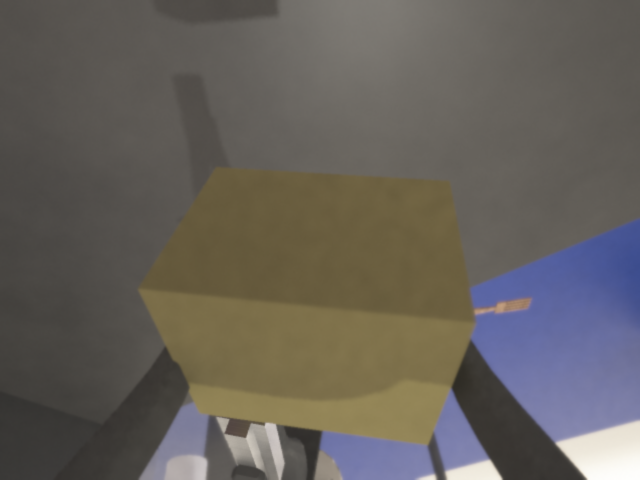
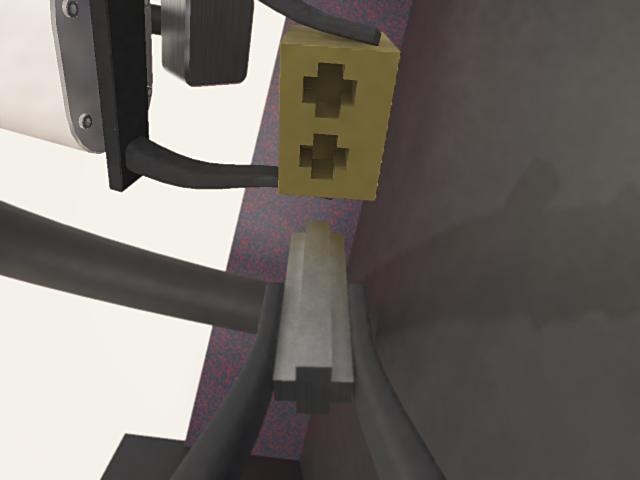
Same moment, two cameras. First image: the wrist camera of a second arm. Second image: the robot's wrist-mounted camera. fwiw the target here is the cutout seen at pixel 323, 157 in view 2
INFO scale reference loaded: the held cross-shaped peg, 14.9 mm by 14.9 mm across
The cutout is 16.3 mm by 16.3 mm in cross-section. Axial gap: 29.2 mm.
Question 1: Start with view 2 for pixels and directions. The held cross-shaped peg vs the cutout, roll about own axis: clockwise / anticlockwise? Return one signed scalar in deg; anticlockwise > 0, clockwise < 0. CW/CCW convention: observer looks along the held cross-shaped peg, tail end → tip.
3

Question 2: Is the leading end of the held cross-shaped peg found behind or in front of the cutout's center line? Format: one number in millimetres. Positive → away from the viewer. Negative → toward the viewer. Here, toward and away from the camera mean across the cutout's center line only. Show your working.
View 2: tip at x=317, y=242, cutout at x=323, y=157
View 1: tip at x=243, y=410, cutout at x=281, y=360
Let g be the gap along the axis, d the offset away from view 2's camera, and s the offset to the right in view 2
s ≈ -1.5 mm
In view 2 it looks 24.3 mm out along the axis: 0.4 g + 0.92 d + 0.01 s = 24.3
In view 1 it looks 11.7 mm out along the axis: 0.52 g - 0.34 d - 0.78 s = 11.7
Solving: g = 29.2 mm, d = 13.7 mm
So: 13.7

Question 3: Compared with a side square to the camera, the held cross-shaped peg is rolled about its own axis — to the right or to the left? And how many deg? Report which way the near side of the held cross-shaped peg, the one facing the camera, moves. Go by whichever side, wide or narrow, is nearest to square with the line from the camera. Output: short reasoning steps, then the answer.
Across its tip, its midline runs from x=291, y=241 to x=342, y=243
Square to the camera, that would run from x=291, y=241 to x=342, y=243
So it's rolled about 0°
So: 0°

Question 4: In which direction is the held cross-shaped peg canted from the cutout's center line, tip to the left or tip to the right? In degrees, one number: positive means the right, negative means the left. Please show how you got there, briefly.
Tip at x=317, y=242
30 mm back along its center line: x=315, y=318
If it were straight, that would be at x=315, y=318
The difference has a component of 0.0 px to the left
At about 4.36 px/mm, that's 0.0 / 4.36 = 0.0 mm
Its tail end leans asin(0.0 / 30) = 0° that way
So: 0
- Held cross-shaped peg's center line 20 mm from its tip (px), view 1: x=252, y=437
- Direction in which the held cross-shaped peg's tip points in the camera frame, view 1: [-0.02, -0.76, -0.65]
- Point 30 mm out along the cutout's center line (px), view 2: x=323, y=202
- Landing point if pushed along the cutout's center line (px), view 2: x=318, y=194
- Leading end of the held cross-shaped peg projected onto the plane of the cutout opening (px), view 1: x=226, y=356
